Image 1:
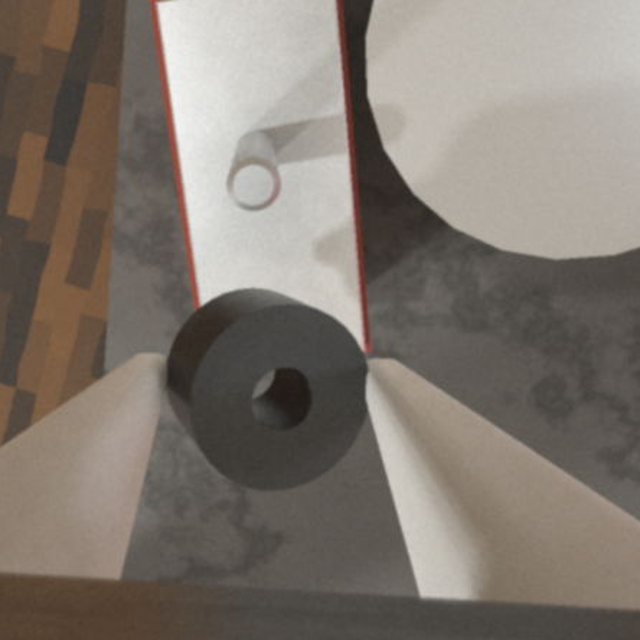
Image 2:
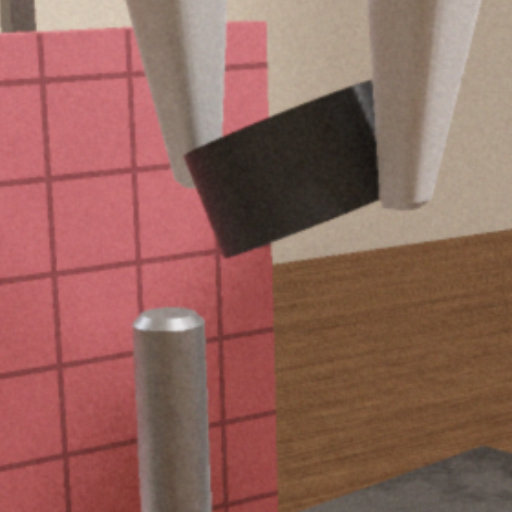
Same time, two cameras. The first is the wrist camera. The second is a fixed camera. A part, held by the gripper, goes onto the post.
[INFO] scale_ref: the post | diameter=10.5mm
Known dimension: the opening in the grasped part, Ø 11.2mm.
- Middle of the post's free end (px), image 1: (253, 185)
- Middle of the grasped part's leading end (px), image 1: (247, 371)
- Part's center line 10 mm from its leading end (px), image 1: (266, 386)
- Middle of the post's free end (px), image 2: (168, 313)
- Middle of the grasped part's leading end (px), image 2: (320, 221)
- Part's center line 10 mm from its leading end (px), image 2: (297, 162)
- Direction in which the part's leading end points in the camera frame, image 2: [0.37, 0.92, 0.11]
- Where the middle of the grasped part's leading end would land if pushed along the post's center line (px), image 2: (320, 273)
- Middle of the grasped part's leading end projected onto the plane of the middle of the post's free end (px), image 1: (248, 355)
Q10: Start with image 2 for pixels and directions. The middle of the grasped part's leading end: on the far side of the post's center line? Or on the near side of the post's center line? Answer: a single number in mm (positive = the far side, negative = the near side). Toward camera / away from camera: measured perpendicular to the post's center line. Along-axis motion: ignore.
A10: 25.7
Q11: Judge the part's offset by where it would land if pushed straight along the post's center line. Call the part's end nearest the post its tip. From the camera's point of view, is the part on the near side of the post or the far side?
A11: The far side.
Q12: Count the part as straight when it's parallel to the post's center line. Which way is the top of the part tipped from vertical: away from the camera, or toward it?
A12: away
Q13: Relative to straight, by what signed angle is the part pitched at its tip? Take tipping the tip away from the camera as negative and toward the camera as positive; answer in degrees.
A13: +9°
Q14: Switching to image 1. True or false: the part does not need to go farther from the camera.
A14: True
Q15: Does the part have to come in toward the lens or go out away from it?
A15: in
